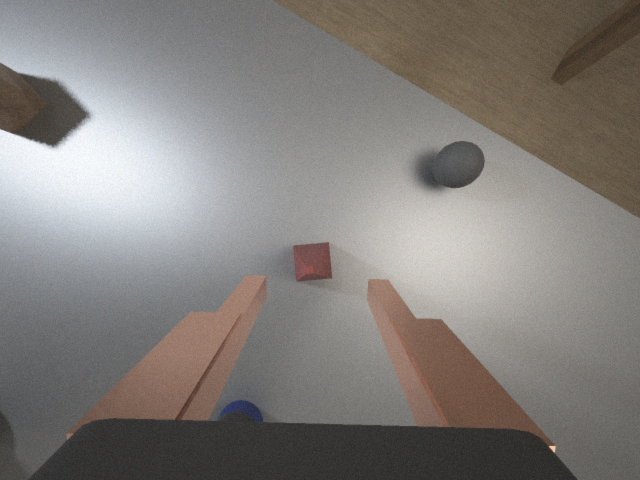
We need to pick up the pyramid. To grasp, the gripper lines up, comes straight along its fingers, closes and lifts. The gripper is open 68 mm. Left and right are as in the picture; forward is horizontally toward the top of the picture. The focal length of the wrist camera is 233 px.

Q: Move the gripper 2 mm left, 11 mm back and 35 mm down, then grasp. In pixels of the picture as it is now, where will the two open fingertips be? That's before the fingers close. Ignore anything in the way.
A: (274, 291) and (356, 294)

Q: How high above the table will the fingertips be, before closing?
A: 30 mm

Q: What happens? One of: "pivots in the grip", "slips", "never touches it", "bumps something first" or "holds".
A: never touches it

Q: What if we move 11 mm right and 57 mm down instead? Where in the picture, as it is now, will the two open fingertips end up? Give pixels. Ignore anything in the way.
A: (292, 275) and (365, 277)

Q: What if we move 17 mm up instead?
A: (260, 290) and (373, 294)
